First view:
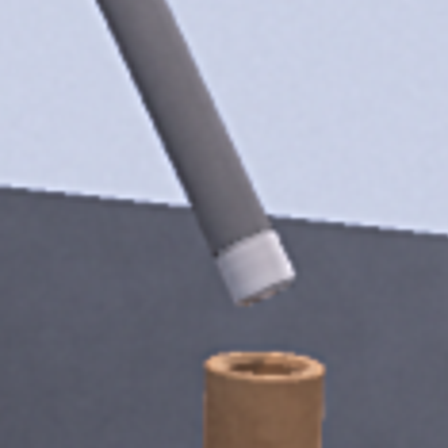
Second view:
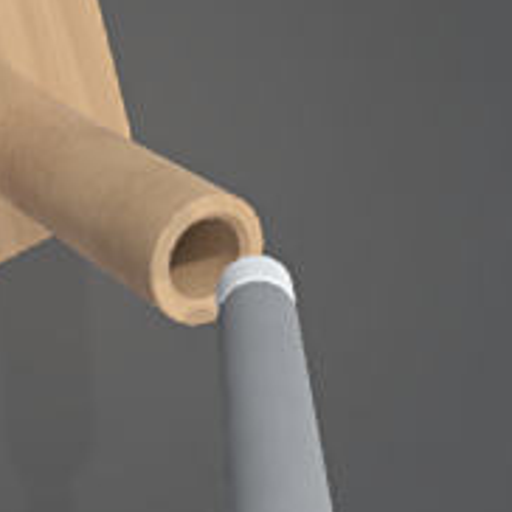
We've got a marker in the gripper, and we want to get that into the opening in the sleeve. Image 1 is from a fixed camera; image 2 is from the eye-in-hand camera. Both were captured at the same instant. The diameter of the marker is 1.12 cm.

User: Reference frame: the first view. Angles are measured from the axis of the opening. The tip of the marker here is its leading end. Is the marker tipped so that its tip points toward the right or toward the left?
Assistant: Its tip points toward the right.

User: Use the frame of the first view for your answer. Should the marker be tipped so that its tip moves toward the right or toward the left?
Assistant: Its tip should move toward the left.

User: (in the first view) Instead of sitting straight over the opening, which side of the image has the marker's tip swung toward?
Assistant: Right

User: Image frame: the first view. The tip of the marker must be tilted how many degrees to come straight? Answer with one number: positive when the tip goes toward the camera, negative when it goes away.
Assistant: -16°

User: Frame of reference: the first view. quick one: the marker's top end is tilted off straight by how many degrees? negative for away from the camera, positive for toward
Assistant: -16°

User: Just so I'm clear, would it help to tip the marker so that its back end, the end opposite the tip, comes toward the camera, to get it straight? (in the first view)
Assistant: Yes
